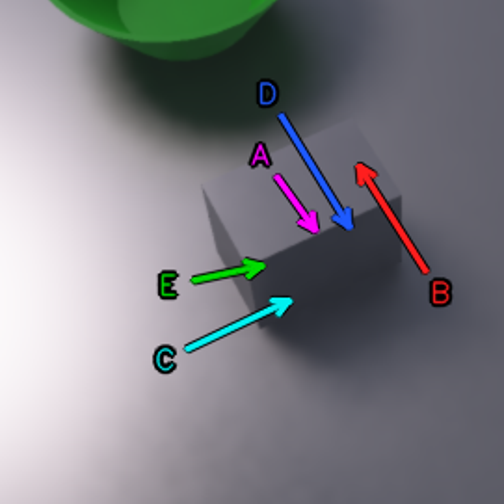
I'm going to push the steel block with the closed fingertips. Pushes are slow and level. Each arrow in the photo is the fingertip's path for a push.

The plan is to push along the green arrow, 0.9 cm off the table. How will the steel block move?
It slides along with almost no turn.
